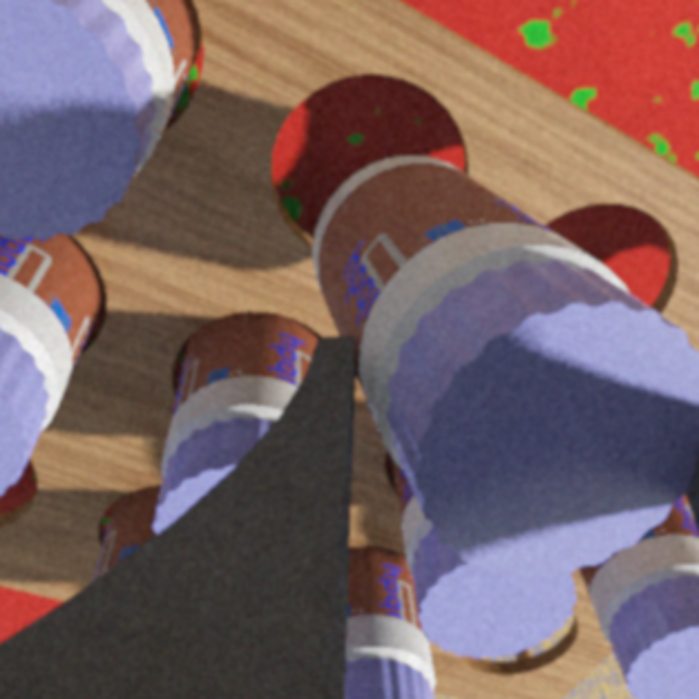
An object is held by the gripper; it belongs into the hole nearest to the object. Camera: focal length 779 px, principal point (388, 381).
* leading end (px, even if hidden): (404, 249)
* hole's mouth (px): (370, 177)
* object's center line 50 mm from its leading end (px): (514, 383)
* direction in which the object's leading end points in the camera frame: [-0.22, -0.44, 0.87]
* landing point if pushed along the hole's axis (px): (395, 210)
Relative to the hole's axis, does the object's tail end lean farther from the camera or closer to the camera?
closer
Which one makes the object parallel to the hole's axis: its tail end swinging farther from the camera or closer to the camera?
farther
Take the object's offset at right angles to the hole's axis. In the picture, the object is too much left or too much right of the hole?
Too much right
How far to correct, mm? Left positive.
3 mm
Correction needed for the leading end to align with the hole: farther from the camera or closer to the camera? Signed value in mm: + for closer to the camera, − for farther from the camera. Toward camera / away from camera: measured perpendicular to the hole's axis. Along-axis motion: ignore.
7
